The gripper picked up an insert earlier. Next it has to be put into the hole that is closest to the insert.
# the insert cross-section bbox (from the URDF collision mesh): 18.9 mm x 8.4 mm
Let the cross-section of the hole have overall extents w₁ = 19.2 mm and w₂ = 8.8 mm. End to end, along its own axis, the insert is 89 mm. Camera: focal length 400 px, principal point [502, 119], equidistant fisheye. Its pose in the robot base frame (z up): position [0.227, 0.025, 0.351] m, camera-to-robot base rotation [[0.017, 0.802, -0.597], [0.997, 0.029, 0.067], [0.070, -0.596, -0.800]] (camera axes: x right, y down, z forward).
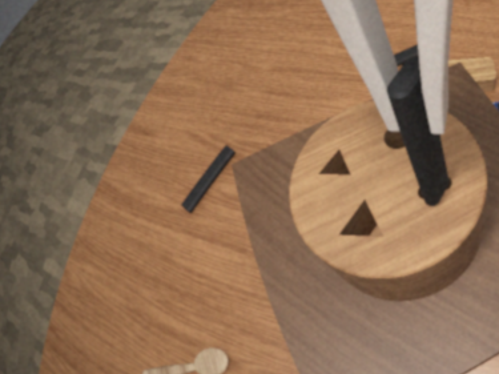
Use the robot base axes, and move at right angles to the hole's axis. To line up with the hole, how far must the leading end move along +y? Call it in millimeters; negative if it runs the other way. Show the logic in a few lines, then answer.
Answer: Move right ≈ -0.8 mm, along [-0.21, 0.98, 0.00]
Move farther from the camera ≈ 3.8 mm, along [-0.98, -0.21, 0.00]
y: -0.8 × 0.98 + 3.8 × -0.21 = -1.6 mm
Answer: -1.6
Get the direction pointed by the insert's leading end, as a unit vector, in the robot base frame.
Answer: [-0.03, 0.05, -1.00]
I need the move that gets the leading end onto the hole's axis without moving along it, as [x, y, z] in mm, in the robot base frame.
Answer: [-3.6, -1.6, 0.0]
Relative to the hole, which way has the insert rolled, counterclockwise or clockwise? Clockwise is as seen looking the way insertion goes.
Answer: counterclockwise
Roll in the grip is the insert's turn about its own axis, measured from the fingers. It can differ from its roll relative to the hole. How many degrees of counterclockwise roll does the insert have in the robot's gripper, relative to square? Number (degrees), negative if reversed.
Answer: -19
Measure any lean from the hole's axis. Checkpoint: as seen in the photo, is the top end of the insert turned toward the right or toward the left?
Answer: left
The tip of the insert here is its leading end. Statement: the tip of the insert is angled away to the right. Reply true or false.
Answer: true
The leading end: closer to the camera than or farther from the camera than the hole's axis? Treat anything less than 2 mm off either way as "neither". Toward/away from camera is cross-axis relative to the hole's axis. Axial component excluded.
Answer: closer
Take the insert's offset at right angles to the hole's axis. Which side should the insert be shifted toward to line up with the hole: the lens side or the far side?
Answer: the far side
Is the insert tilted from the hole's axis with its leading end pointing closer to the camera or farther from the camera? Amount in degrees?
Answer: farther, 1 deg
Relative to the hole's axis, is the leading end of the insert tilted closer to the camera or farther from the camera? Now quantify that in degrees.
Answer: farther, 1 deg
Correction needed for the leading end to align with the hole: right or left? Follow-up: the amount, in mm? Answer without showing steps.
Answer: left, 0.8 mm
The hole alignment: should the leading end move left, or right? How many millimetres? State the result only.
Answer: left, 0.8 mm
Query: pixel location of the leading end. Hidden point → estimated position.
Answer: [437, 191]
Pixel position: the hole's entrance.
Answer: [434, 187]
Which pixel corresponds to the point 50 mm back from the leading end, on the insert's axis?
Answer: [422, 139]
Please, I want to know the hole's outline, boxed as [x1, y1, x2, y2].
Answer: [417, 175, 451, 199]
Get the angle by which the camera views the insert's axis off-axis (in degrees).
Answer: 26 deg
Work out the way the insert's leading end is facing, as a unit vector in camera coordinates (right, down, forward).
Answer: [-0.02, 0.58, 0.82]
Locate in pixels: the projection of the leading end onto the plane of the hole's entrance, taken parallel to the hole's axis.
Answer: [437, 193]
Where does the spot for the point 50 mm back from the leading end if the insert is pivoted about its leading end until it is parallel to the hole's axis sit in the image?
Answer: [428, 136]
